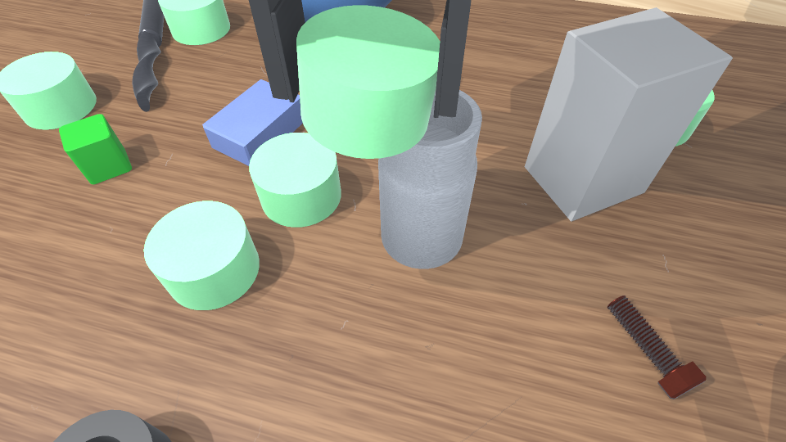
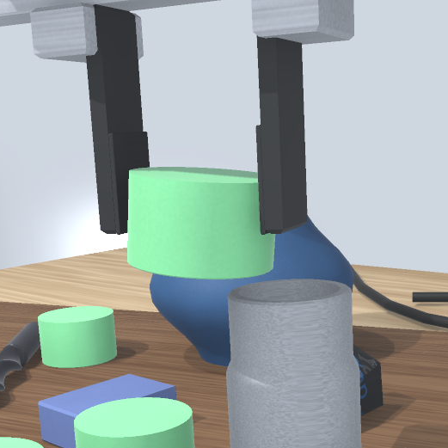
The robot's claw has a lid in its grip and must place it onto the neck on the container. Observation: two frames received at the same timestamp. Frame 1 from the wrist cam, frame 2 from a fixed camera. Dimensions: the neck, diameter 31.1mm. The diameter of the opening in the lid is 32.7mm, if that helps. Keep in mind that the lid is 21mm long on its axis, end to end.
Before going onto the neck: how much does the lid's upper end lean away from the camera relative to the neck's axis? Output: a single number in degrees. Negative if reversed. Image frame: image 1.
0

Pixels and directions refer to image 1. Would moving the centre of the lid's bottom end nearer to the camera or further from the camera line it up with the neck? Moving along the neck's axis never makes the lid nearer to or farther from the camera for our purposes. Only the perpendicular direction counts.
further

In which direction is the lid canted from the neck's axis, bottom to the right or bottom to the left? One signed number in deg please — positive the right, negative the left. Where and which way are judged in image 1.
-6
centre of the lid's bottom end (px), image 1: (365, 113)
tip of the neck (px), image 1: (431, 112)
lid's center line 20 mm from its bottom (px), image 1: (370, 49)
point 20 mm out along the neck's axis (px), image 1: (436, 55)
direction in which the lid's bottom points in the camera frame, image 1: [-0.11, 0.60, 0.80]
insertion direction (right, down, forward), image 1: [0.00, 0.61, 0.79]
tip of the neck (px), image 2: (289, 290)
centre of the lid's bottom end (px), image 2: (200, 263)
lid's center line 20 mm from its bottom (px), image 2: (203, 180)
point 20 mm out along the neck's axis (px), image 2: (285, 210)
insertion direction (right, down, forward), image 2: [0.06, 0.97, 0.22]
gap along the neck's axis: 9 mm
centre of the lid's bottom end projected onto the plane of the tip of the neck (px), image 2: (202, 299)
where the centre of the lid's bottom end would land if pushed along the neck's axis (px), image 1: (367, 137)

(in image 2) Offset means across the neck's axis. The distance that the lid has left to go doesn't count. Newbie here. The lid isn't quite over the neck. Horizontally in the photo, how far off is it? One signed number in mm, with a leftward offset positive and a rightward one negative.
+22 mm

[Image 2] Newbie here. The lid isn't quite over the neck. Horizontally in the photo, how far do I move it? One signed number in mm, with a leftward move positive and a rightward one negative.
-22 mm
